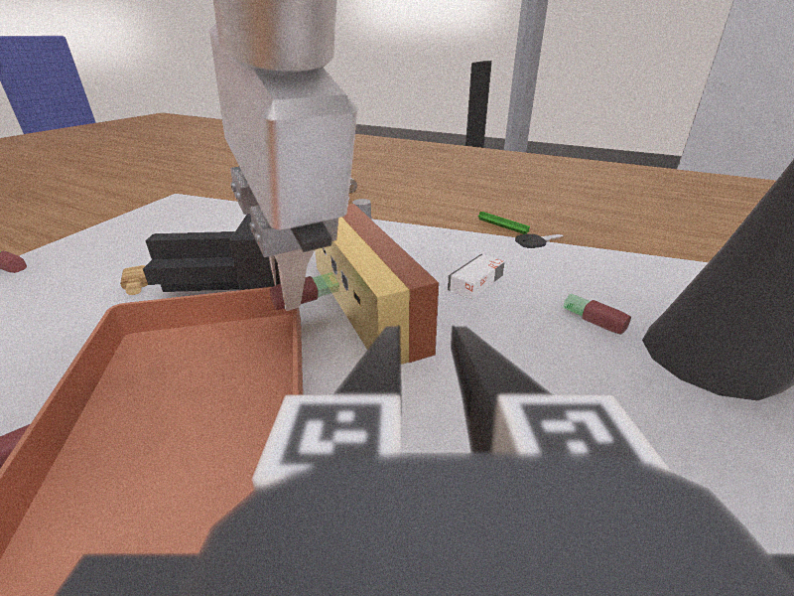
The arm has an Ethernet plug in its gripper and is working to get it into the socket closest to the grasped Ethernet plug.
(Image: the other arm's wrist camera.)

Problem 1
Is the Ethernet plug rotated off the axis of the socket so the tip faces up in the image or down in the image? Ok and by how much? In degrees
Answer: Up, 3°
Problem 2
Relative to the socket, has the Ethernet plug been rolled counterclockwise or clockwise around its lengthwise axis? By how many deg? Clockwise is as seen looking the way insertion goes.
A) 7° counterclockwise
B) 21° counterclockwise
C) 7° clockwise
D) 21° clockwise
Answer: D
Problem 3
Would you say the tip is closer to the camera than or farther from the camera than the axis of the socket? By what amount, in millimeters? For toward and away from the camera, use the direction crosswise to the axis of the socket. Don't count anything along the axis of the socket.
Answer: Hard to tell from this view: somewhere between 12 mm closer and 0 mm. A closer look or another angle would help.
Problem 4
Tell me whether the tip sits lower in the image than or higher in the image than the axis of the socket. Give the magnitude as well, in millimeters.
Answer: 0 mm
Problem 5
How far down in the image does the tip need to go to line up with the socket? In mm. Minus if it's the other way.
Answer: 0
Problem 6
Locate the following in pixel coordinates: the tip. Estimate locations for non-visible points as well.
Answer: [335, 281]
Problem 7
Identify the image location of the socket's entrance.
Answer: [344, 280]
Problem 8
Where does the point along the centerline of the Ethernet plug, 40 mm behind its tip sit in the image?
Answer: [275, 298]
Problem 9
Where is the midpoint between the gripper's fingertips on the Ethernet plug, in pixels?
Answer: [287, 297]
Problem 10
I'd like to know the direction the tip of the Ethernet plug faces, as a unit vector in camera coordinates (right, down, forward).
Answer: [0.86, -0.27, 0.42]
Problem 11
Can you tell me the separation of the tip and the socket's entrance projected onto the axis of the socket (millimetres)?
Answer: 7 mm
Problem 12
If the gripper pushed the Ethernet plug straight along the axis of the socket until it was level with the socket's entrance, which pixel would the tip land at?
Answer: [345, 279]
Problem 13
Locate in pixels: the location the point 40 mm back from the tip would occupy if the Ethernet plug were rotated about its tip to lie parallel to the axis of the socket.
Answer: [274, 294]
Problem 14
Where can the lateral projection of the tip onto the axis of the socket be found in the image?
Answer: [334, 282]
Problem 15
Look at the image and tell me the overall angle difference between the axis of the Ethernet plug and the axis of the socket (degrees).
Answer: 6°
